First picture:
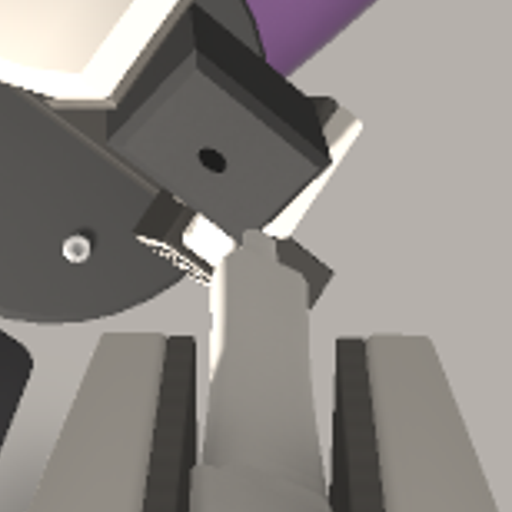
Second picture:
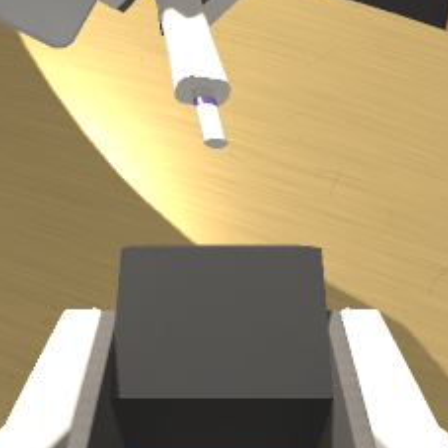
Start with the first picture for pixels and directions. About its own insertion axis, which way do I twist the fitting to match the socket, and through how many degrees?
Clockwise, through 18 degrees.
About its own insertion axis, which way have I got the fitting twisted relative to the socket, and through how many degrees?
Counterclockwise, through 18 degrees.
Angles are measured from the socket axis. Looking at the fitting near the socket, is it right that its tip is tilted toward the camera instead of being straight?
No
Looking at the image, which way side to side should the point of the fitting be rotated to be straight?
Left
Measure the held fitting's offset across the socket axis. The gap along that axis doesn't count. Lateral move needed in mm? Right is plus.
-4 mm
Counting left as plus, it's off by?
-4 mm
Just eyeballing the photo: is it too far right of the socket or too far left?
It's too far right.
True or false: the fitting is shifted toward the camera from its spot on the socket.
True
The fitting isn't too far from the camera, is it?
No, it isn't.
